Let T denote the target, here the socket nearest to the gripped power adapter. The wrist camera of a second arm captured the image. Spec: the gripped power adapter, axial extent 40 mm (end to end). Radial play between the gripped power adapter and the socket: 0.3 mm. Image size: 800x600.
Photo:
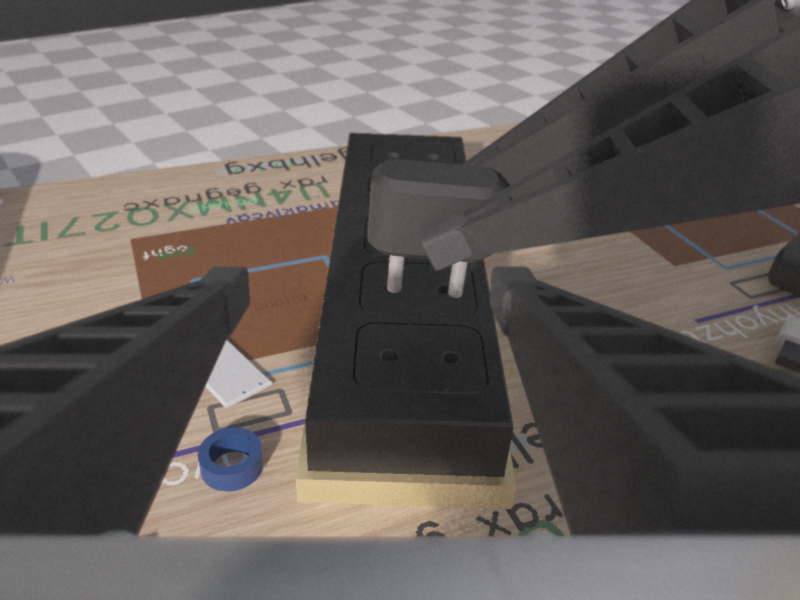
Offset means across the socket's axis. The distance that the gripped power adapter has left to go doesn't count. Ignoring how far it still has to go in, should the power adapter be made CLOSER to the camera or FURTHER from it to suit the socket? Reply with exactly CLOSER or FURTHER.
CLOSER
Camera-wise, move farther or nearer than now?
Nearer
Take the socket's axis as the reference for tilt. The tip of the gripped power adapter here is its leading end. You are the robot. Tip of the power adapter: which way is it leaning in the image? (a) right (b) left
b
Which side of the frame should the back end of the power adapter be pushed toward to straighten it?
Left
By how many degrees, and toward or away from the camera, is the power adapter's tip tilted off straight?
2 degrees, toward the camera.
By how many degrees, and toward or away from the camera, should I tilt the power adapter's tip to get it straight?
2 degrees, away from the camera.
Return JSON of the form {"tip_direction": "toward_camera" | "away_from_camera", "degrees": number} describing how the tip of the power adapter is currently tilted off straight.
{"tip_direction": "toward_camera", "degrees": 2}
